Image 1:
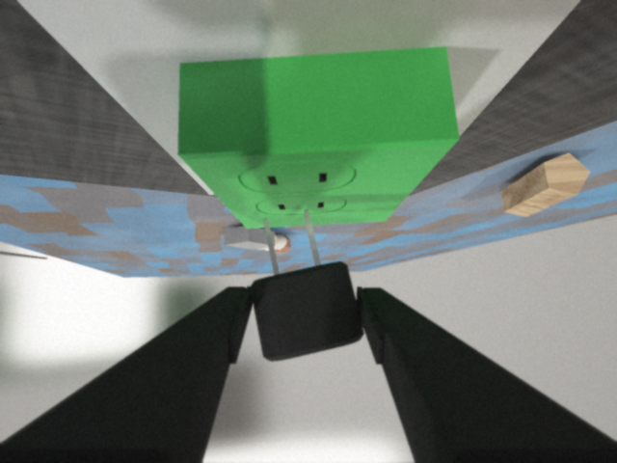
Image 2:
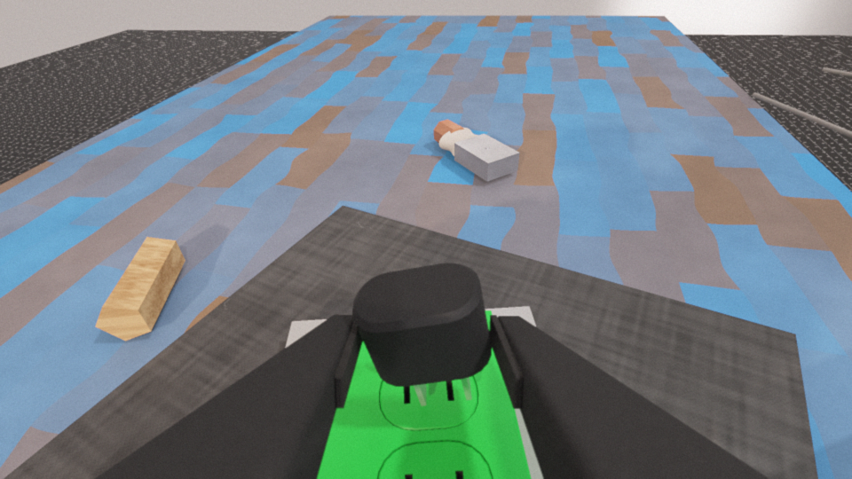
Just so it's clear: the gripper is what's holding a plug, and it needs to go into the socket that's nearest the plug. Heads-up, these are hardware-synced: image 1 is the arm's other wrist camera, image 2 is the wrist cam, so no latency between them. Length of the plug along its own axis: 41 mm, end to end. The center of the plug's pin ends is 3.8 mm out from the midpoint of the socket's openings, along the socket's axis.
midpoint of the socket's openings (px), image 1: (301, 206)
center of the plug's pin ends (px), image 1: (285, 216)
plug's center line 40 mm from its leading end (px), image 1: (314, 346)
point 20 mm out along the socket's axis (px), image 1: (304, 267)
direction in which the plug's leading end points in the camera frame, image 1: [-0.22, -0.96, 0.19]
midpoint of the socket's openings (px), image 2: (428, 392)
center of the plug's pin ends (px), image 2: (446, 393)
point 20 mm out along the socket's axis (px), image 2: (426, 348)
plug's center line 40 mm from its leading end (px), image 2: (414, 293)
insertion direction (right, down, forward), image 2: [0.04, 0.79, 0.61]
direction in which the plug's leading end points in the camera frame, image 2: [0.21, 0.78, 0.60]
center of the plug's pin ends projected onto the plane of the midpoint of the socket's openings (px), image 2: (446, 401)
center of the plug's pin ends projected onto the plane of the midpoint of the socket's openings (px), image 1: (285, 204)
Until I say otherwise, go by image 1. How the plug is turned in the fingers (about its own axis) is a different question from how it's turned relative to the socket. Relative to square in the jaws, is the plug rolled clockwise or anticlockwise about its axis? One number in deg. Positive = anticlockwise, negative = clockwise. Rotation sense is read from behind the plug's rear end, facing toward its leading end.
0.0
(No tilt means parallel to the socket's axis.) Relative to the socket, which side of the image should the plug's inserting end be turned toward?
Right
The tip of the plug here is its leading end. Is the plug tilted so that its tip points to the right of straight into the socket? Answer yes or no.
no
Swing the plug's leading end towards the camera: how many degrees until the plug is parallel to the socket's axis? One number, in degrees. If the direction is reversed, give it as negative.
0.0
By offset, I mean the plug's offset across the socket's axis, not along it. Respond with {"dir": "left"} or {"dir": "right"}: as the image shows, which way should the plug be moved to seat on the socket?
{"dir": "right"}
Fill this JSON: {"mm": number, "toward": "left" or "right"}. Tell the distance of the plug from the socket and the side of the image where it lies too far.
{"mm": 5.1, "toward": "left"}
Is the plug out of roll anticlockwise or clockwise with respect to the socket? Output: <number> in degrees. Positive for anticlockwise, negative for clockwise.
-2.6
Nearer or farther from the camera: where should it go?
farther
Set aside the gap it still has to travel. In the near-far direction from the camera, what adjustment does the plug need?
Move it farther from the camera.
